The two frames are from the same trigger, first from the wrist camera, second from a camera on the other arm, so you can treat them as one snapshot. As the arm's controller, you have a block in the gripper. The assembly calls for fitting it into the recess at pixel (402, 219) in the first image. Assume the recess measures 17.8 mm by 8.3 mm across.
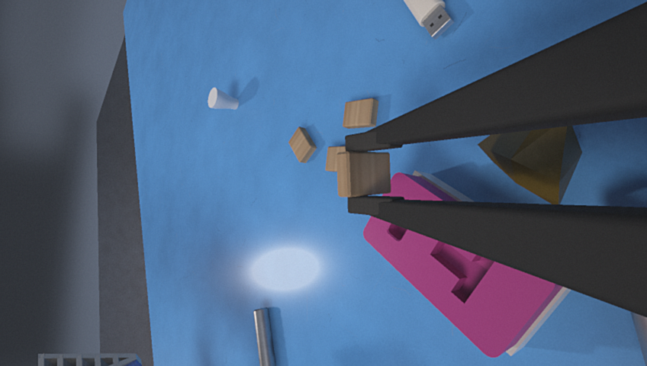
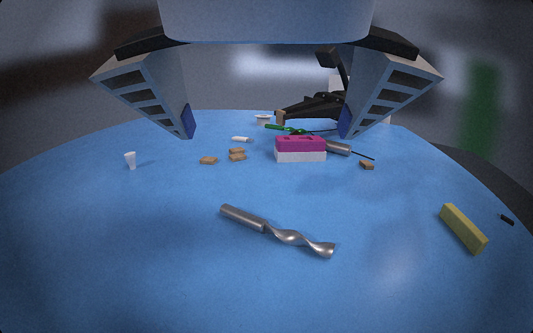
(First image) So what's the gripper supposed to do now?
Tilt the block's back end 8.6° toward the top of the picture and 4.7° toward the viewer, pivoting on its leading end. Turn it 30.4° clockwise, as seen from its back end. Shift the block 1.88 cm toward the bottom of the picture and 0.11 cm away from the viewer. Then push it straight in.

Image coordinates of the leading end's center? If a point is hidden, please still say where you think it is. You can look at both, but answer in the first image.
(385,172)

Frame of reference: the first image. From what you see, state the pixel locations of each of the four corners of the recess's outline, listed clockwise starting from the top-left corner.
(405,197), (418,208), (399,241), (386,230)

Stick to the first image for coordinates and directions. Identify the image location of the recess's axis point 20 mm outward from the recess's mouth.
(373,218)

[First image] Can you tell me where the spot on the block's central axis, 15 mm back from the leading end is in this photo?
(358,173)

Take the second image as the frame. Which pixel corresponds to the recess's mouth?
(286,137)

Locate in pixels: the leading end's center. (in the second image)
(280,124)

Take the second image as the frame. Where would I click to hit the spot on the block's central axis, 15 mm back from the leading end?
(280,115)

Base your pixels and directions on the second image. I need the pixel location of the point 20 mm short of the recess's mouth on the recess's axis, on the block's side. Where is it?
(287,125)

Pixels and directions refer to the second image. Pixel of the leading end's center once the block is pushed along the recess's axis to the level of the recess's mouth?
(280,135)

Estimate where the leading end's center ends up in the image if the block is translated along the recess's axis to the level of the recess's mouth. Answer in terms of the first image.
(409,177)

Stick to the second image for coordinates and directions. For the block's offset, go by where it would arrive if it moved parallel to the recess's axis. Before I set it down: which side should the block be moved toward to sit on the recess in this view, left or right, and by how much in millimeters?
Right, 10.4 millimeters
